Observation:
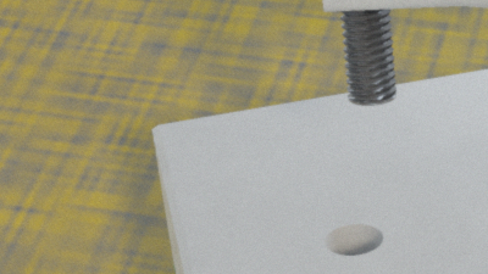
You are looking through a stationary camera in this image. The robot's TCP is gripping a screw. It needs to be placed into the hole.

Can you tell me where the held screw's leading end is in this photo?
(372, 98)
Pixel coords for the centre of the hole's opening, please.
(354, 239)
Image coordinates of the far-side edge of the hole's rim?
(352, 224)
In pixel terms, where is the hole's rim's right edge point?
(383, 236)
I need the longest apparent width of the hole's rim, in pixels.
59
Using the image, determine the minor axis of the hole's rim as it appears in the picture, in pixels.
31
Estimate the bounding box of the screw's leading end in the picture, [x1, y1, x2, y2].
[348, 91, 396, 106]
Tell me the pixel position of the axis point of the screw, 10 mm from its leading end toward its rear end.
(367, 37)
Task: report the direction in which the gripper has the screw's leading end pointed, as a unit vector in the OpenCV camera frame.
[0.08, 0.94, 0.34]
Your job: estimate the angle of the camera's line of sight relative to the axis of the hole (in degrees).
58
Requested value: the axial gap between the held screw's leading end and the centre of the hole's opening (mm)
22
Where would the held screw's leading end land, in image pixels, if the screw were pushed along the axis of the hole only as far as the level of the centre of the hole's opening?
(383, 220)
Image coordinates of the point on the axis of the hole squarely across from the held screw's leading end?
(341, 116)
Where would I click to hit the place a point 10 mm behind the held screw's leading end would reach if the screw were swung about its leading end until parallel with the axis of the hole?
(367, 41)
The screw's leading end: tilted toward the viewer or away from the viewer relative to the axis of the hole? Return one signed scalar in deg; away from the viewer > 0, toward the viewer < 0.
-9
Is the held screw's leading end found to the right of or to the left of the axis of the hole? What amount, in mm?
5 mm right
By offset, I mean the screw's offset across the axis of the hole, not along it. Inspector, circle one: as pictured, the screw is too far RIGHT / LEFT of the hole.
Right
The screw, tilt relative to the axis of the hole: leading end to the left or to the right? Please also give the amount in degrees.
0°
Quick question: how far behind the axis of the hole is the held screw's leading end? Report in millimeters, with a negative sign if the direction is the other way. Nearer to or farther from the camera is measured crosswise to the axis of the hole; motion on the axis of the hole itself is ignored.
5
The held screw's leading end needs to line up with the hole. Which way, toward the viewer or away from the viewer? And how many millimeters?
5 mm toward
